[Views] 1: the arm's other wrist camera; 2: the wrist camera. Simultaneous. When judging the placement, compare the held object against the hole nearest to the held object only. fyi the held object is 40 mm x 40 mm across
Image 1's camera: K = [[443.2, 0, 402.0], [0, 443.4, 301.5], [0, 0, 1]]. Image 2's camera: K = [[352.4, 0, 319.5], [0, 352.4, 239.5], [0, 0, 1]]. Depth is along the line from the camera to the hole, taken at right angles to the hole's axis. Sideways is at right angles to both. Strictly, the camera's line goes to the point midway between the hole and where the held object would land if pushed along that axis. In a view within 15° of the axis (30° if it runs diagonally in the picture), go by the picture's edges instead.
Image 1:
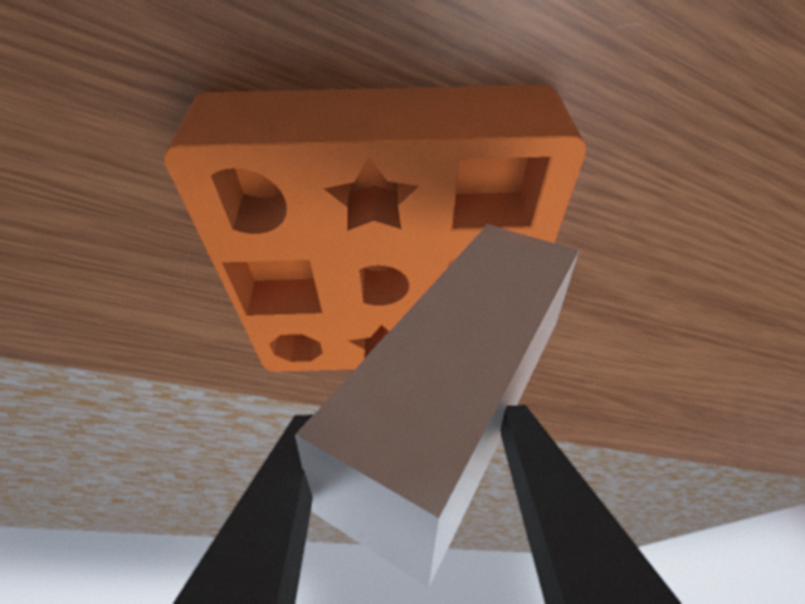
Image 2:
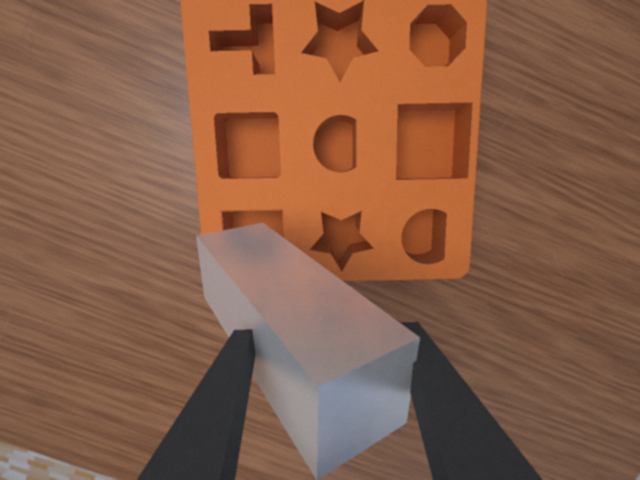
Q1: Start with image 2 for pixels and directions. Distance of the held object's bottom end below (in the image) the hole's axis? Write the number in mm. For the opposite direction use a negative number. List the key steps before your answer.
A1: Tip at (234, 259), hole at (253, 240)
Gap along the axis ≈ 56.9 mm
Pushed straight in, it lands at (251, 240)
Its miss has a component of 0.1 px down in the image
Scale that way ≈ 1.29 px/mm
Offset = 0.1 / 1.29 = 0.1 mm
Answer: +0.1
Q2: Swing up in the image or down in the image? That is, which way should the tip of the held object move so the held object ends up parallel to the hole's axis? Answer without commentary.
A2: down
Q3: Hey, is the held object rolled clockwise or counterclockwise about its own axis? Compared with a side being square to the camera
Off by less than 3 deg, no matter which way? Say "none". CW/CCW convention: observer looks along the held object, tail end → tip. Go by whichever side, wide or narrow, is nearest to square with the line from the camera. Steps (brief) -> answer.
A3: Across its tip, its midline runs from (200, 267) to (264, 252)
Square to the camera, that would run from (207, 282) to (259, 237)
So it's rolled about 32° clockwise
Answer: clockwise
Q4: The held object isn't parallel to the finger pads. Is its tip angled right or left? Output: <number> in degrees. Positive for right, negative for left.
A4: -32
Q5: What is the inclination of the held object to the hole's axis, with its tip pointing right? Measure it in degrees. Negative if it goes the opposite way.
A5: -32
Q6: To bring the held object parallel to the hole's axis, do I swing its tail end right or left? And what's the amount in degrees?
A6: left, 32 deg
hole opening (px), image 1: (498, 196)
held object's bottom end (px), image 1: (522, 275)
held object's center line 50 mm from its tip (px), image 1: (479, 340)
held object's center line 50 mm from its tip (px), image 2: (269, 298)
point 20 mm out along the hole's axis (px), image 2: (248, 246)
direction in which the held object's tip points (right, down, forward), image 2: [-0.54, -0.34, 0.77]
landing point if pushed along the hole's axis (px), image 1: (500, 196)
